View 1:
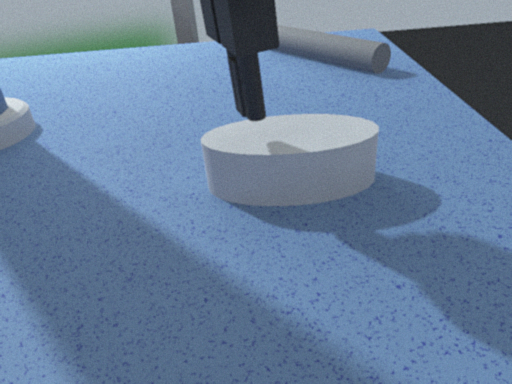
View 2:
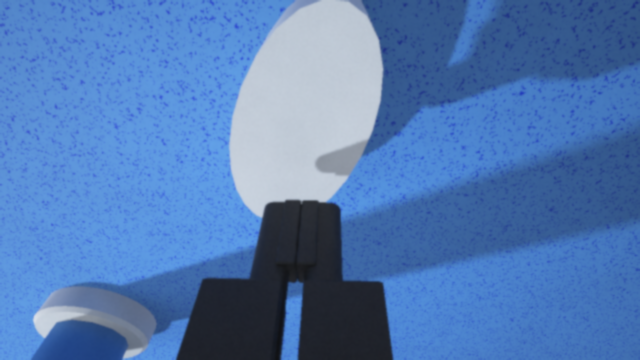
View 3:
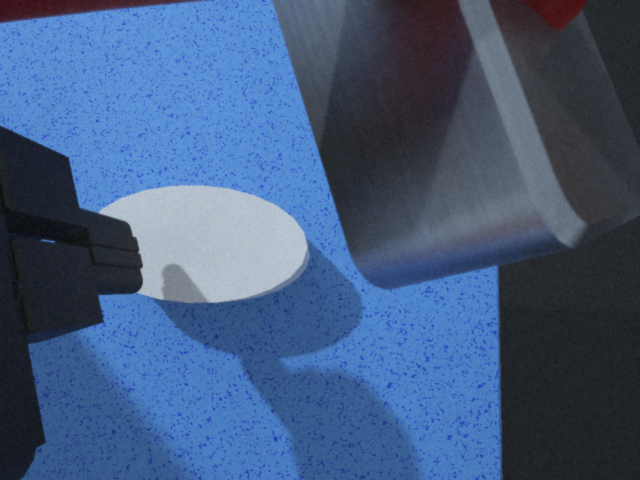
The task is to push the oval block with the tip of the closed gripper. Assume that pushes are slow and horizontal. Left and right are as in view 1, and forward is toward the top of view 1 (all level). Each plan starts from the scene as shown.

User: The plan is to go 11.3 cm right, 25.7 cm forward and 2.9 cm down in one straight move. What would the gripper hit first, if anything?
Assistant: The rod

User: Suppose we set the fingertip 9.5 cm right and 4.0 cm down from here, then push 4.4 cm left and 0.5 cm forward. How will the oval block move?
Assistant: It slides along with almost no turn.

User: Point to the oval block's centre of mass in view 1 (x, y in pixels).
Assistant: (289, 157)

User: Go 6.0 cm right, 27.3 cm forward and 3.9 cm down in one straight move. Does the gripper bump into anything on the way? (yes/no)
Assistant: yes

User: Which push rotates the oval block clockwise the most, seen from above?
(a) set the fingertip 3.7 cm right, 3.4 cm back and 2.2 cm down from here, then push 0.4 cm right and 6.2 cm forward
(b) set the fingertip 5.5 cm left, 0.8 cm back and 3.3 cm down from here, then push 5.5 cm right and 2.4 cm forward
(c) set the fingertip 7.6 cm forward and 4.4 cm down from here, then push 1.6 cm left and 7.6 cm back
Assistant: (b)
